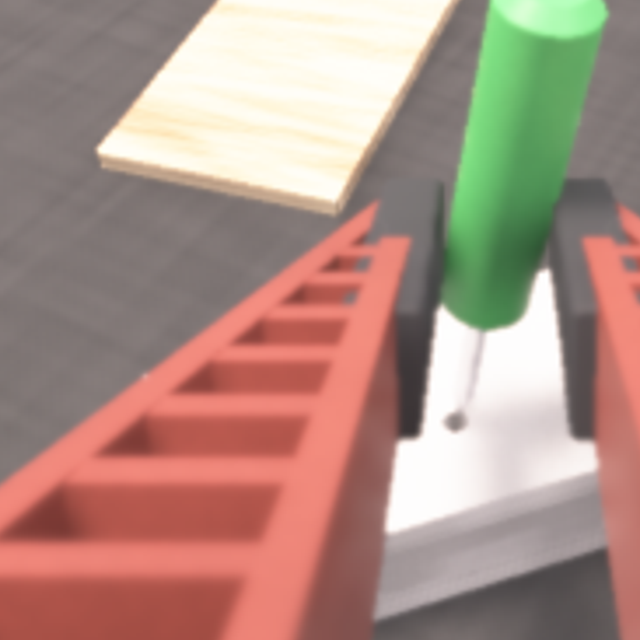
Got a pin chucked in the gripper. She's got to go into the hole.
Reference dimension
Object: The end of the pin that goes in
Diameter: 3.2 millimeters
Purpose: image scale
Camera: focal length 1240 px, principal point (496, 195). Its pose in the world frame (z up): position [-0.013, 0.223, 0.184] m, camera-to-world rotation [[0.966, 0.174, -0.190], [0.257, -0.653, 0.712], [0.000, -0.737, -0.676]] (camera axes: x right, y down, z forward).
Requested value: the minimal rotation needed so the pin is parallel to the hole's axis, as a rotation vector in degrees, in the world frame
[4, -8, 0]

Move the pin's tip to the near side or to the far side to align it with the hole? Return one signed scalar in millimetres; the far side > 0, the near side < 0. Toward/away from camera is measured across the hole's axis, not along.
-1.0

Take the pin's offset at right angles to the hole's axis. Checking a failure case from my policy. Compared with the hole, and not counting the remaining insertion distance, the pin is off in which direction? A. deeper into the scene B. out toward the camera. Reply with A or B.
A

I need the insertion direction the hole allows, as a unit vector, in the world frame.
[0.00, 0.00, -1.00]

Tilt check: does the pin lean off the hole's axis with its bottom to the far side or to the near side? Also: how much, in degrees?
near side, 1.1°

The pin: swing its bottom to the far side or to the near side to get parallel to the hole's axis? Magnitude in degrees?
far side, 1.1°

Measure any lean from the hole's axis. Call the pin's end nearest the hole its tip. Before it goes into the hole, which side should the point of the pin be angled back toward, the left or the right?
It should be angled back toward the right.

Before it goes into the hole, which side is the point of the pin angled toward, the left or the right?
It's angled toward the left.

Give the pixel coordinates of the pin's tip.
(458, 414)

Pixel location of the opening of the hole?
(455, 421)

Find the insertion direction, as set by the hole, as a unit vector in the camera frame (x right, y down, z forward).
[0.00, 0.74, 0.68]

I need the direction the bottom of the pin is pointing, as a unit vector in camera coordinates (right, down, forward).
[-0.16, 0.75, 0.65]

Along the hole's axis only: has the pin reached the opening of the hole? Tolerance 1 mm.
yes

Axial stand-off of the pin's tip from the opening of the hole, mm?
0.2 mm

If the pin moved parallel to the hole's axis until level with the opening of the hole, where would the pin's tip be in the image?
(458, 415)

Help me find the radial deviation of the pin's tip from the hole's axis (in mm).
1.1 mm
